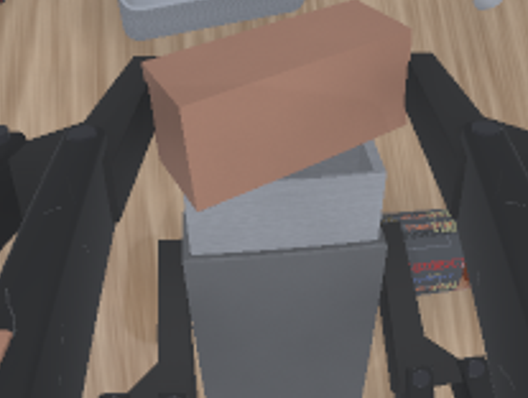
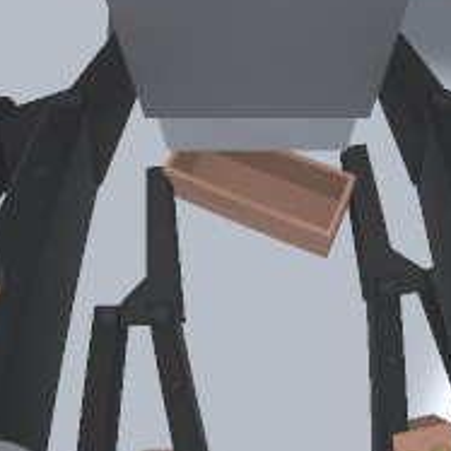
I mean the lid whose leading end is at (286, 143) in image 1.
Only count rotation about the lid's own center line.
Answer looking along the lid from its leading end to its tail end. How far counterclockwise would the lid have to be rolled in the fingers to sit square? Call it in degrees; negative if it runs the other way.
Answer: 31
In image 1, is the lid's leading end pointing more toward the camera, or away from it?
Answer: Away
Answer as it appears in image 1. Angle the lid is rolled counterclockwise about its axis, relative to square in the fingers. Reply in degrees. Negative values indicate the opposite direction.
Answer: 31
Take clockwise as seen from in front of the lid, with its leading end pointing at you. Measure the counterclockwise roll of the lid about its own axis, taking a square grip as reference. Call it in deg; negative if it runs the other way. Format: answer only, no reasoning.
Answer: -31
